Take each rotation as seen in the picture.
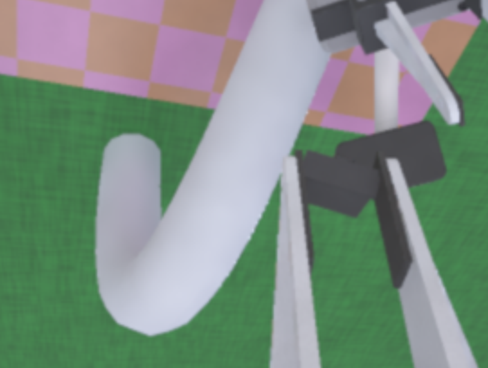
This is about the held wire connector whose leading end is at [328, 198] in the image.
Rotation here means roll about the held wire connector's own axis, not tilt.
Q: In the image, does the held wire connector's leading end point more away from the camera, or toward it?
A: away
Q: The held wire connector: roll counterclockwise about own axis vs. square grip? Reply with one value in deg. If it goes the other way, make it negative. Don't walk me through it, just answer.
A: -17
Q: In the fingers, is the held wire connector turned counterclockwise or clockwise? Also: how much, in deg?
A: clockwise, 17°
